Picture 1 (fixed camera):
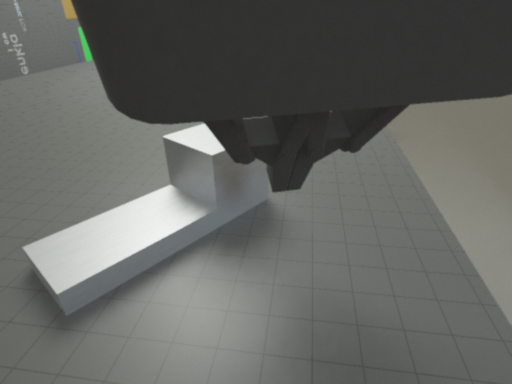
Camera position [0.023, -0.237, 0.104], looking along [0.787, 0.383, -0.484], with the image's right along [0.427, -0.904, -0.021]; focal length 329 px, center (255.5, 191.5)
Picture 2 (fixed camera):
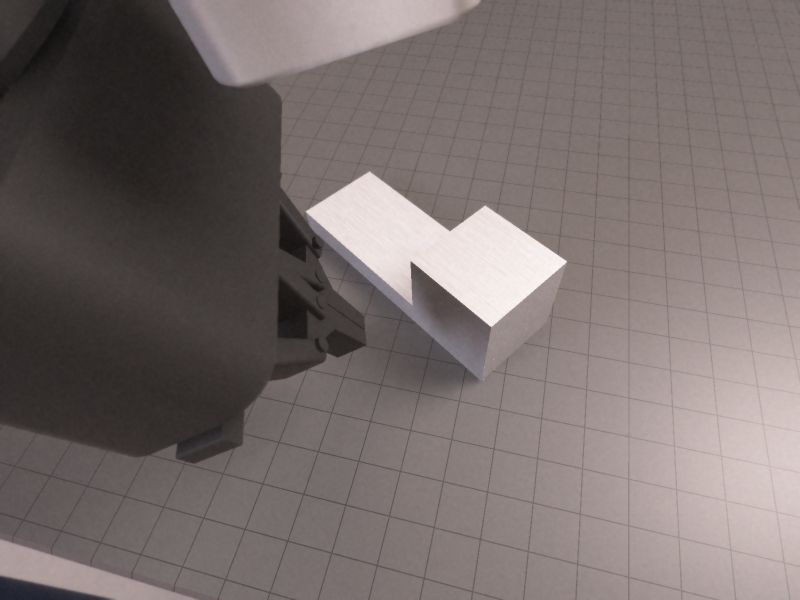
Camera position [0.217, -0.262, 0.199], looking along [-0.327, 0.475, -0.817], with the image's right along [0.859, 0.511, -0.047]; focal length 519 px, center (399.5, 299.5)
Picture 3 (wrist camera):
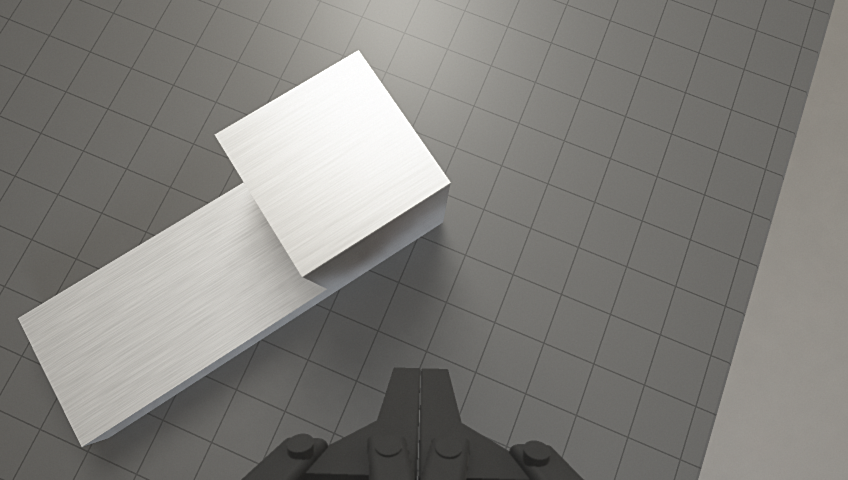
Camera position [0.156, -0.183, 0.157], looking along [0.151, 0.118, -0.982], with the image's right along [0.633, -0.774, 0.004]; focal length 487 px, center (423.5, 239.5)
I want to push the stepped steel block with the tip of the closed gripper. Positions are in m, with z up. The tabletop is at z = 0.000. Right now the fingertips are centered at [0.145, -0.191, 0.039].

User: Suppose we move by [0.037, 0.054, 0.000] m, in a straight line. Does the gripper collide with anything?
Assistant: Yes.

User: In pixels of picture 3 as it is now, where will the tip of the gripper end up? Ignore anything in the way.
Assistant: [349, 138]

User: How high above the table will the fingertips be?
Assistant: 0.039 m
